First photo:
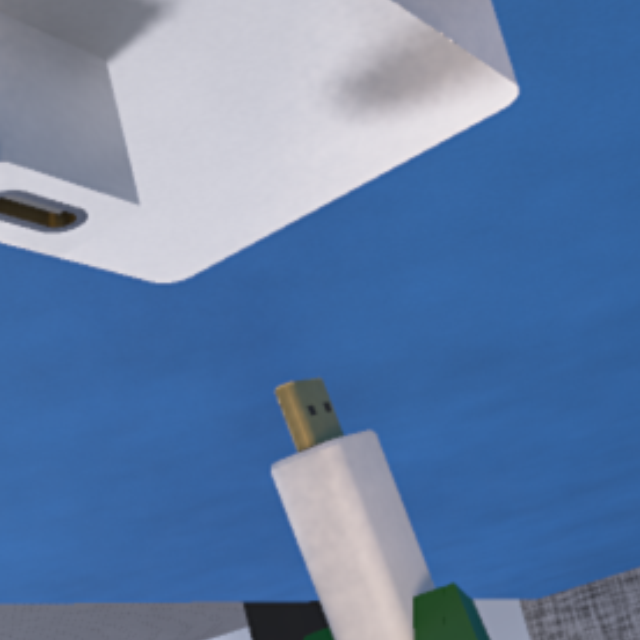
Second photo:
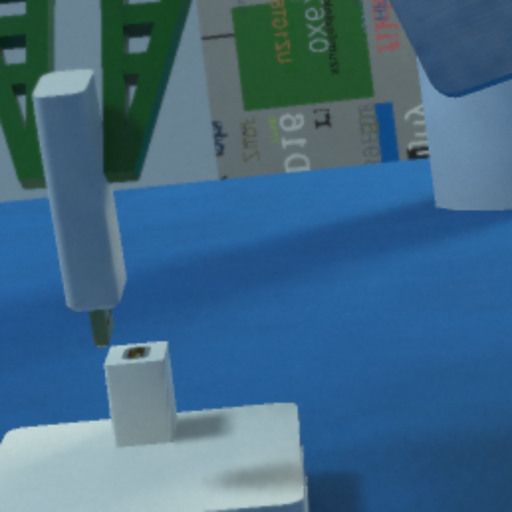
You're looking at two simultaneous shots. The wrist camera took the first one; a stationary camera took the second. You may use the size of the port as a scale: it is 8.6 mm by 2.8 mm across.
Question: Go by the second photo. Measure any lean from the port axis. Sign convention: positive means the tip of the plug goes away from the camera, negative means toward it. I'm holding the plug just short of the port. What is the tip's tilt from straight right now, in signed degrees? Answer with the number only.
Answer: 13

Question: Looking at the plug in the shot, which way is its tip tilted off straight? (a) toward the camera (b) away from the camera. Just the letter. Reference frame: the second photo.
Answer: b

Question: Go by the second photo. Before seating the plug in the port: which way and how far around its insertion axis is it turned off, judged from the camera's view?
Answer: clockwise 5°

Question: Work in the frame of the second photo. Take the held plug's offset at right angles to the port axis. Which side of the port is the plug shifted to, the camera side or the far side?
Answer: The camera side, 34.7 mm.

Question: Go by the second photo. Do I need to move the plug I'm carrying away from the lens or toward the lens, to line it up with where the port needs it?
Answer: I need to move it away from the lens.

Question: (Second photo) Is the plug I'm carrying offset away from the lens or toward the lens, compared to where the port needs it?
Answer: It's offset toward the lens.

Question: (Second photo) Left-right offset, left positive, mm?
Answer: 4.8 mm

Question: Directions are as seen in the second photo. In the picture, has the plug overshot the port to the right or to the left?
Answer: It has overshot to the left.

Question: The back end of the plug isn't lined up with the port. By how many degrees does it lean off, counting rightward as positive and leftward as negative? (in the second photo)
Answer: -2°
